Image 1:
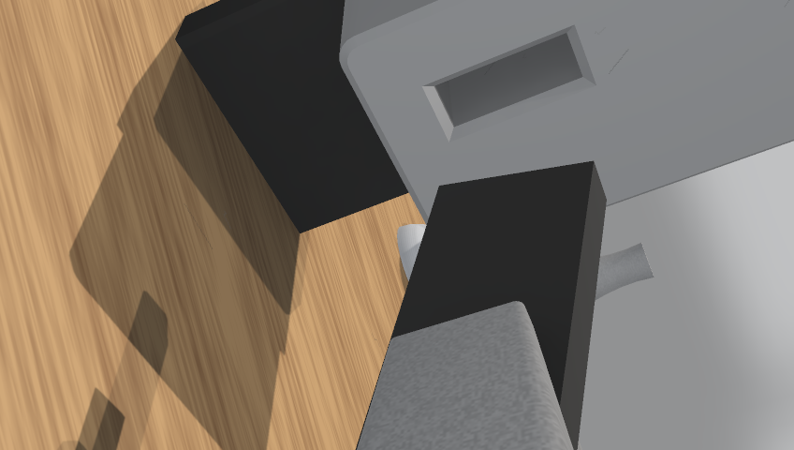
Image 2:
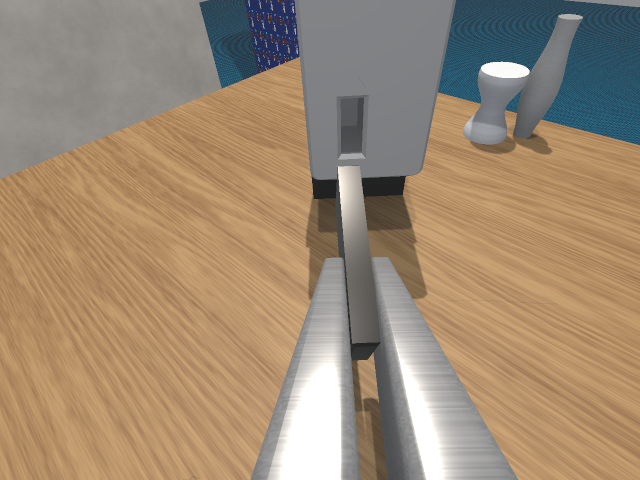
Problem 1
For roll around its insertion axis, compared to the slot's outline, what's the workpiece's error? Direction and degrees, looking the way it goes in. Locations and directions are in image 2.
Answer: Clockwise 2°
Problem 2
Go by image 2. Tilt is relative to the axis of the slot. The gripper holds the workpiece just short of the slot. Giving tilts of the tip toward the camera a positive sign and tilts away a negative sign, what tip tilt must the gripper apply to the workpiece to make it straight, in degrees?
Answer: -16°
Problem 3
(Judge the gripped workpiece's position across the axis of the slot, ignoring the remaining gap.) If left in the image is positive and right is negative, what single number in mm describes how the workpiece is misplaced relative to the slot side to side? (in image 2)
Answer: +5.4 mm
